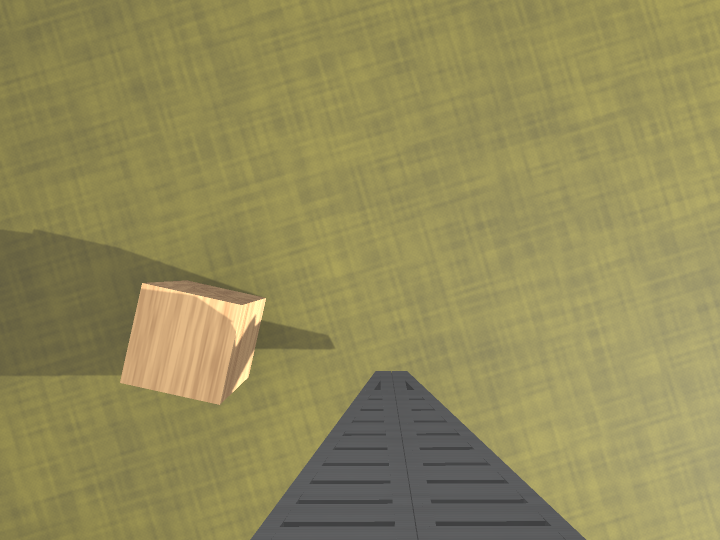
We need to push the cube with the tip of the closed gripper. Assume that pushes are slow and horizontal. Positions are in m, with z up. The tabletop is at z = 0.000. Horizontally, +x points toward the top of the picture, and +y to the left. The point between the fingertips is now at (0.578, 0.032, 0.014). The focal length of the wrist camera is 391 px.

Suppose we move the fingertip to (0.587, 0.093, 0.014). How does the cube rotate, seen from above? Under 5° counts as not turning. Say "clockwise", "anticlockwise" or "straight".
clockwise
